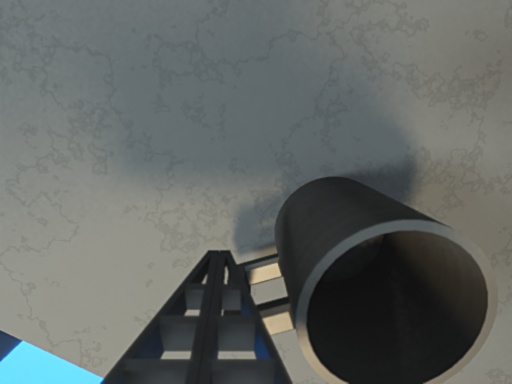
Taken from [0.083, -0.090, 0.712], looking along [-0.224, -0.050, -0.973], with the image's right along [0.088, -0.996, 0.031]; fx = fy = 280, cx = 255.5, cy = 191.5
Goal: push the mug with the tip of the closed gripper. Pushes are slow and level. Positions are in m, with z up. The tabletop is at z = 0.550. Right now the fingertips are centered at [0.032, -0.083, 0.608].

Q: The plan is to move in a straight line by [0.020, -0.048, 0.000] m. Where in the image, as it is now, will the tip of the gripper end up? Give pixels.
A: [344, 216]

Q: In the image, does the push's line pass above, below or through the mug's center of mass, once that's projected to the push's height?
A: Above it

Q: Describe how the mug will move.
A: It slides, and turns clockwise by about 35° (seen from above).

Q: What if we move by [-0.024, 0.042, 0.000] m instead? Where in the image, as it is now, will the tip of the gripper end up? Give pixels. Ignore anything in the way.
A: [114, 302]

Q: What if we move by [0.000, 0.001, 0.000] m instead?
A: [217, 254]
